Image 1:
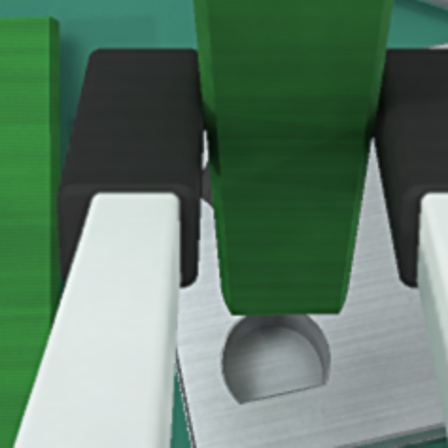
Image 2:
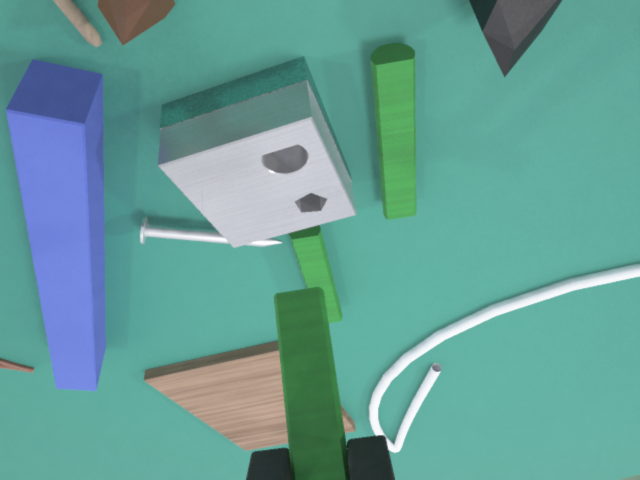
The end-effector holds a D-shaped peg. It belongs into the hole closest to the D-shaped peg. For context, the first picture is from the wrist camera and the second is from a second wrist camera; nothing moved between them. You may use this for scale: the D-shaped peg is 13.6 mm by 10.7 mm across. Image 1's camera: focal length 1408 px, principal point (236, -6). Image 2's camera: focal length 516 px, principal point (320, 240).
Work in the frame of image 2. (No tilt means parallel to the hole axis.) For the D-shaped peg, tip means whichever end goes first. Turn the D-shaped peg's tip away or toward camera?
away

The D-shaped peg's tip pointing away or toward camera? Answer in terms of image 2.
toward

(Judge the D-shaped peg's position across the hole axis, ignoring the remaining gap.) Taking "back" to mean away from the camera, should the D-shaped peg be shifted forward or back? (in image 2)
forward

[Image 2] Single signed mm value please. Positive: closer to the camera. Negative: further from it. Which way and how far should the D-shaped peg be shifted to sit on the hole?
1.3

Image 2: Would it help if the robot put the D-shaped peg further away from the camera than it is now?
No

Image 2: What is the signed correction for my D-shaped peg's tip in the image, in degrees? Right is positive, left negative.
1.8°

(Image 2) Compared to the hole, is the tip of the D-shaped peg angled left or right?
Left.

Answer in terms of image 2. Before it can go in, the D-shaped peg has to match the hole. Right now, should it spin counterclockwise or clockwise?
counterclockwise
